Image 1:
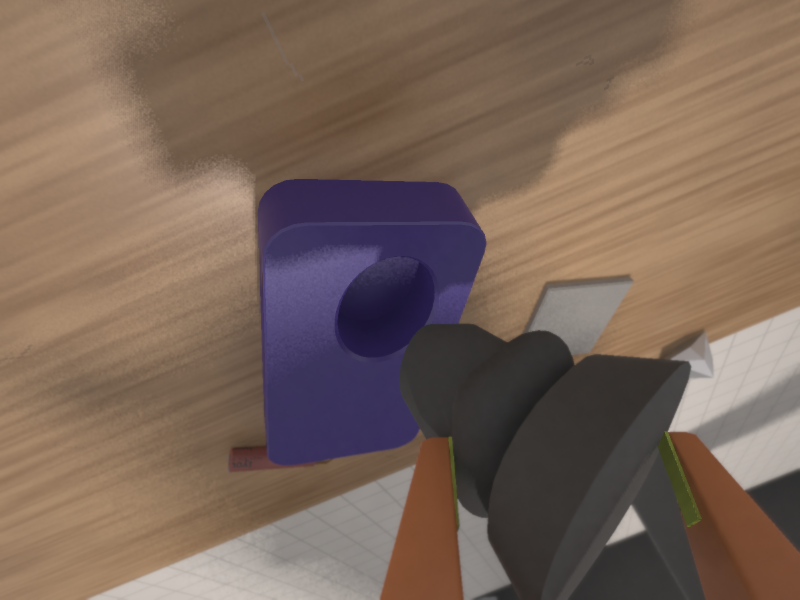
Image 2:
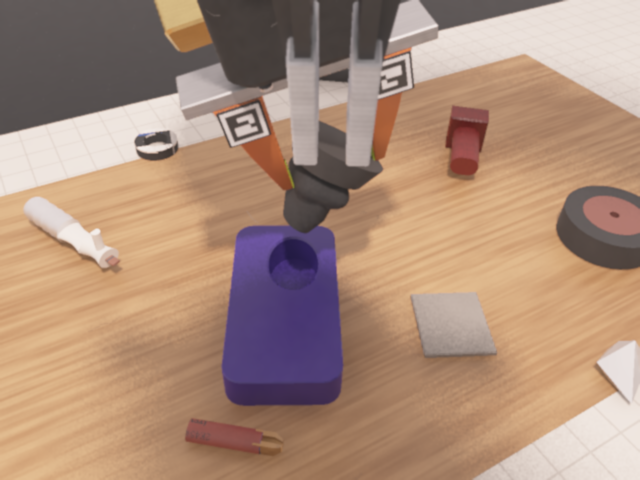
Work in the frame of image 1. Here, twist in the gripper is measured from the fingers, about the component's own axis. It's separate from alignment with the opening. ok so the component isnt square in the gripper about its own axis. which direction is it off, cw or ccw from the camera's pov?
ccw

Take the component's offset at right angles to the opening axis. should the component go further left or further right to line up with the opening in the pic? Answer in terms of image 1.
further left

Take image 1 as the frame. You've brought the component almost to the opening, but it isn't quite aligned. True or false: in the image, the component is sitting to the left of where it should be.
False

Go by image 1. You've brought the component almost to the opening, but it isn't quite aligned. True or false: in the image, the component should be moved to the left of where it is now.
True

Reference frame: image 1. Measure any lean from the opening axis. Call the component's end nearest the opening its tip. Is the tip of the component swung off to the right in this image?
No.

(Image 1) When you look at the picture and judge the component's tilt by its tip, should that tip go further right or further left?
The tip should go further right.

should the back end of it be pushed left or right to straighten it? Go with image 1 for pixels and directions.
left

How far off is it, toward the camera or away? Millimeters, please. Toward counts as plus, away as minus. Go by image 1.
+5 mm

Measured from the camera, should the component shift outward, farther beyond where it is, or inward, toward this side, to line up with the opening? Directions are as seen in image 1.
Outward

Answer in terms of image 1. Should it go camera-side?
No.

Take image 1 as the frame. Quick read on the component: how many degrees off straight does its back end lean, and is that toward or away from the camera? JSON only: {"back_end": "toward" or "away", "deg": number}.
{"back_end": "toward", "deg": 3}

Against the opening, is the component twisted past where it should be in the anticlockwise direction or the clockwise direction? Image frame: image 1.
anticlockwise
